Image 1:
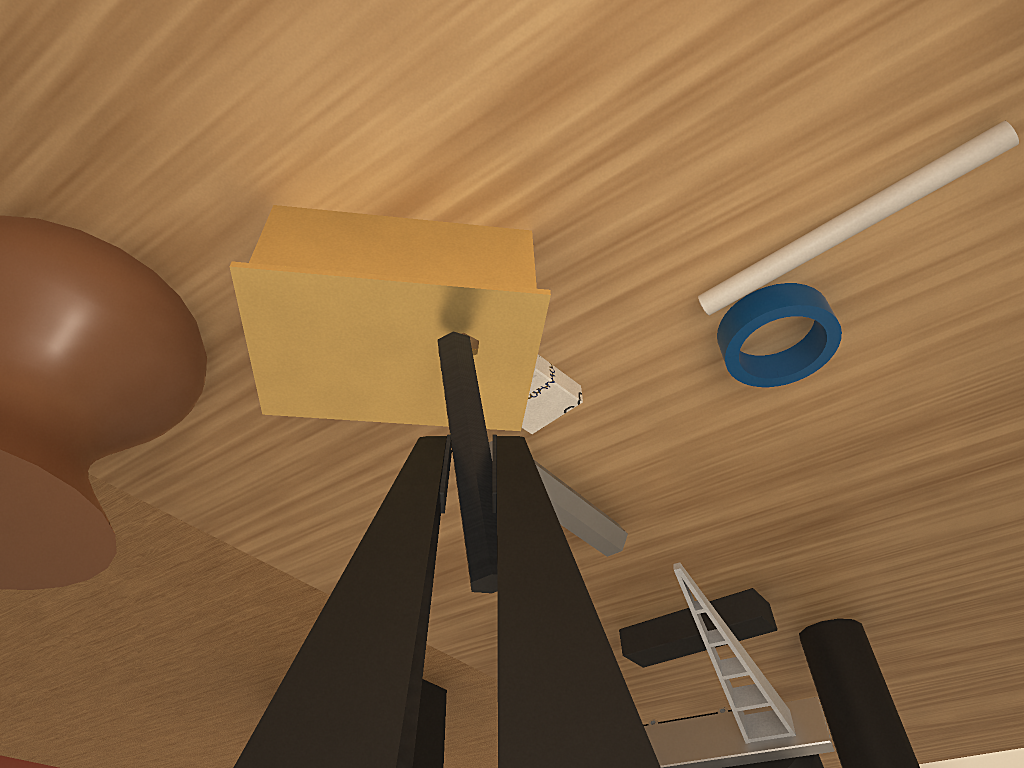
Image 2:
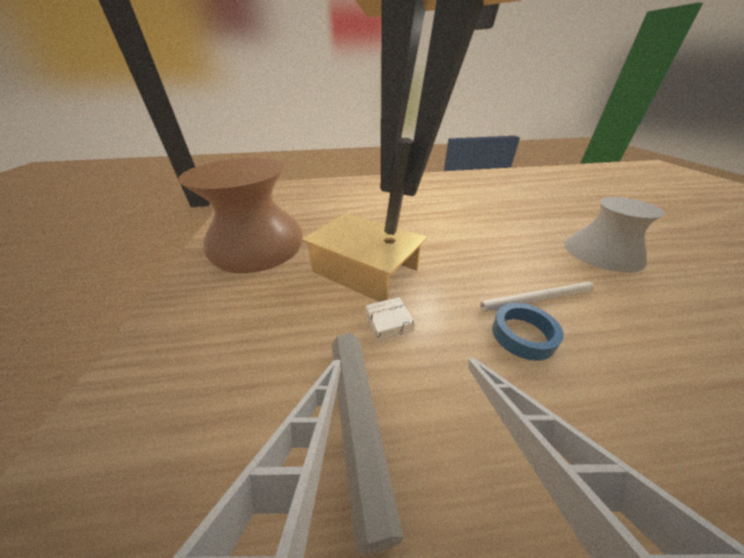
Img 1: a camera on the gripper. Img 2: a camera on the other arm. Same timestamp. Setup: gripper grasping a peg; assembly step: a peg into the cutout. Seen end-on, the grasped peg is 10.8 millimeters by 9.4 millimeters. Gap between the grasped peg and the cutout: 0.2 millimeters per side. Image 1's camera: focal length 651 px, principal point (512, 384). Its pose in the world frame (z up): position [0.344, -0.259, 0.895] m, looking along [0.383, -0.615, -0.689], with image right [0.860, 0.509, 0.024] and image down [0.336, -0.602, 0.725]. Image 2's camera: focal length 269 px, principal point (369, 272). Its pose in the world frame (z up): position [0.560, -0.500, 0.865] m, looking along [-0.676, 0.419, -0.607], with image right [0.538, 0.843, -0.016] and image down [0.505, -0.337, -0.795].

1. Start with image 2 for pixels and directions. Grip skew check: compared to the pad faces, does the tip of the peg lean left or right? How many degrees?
9 degrees left
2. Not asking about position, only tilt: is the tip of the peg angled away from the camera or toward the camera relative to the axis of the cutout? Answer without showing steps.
away
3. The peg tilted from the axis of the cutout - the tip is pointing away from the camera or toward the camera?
away
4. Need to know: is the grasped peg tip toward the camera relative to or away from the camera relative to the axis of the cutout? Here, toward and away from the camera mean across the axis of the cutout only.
away
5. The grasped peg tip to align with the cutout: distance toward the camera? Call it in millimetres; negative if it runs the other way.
6.1
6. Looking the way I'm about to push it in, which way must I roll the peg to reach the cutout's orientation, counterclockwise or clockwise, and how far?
Clockwise, 6°.
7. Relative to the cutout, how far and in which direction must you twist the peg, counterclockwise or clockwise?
Twist it 6° clockwise.
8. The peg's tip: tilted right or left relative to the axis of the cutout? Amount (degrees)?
6 degrees left
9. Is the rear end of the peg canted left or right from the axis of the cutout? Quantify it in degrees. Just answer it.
6 degrees right
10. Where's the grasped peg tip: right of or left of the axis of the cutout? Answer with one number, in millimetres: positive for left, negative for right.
-0.3
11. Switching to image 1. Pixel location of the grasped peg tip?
(453, 344)
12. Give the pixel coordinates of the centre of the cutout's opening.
(462, 346)
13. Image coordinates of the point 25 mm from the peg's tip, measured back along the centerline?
(464, 411)
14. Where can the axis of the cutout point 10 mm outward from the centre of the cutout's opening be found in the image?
(461, 369)
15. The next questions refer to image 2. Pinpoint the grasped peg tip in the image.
(390, 231)
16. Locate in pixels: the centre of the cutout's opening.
(389, 240)
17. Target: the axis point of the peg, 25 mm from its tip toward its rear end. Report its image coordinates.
(394, 205)
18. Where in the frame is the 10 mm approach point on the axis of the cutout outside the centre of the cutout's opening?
(390, 229)
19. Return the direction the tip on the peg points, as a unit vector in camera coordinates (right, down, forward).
[-0.08, 0.70, 0.71]
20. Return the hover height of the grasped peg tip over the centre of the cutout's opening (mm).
5.1
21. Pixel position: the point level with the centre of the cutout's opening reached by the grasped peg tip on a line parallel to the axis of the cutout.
(390, 236)
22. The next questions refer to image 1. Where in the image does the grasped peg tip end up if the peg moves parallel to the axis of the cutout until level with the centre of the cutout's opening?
(454, 332)
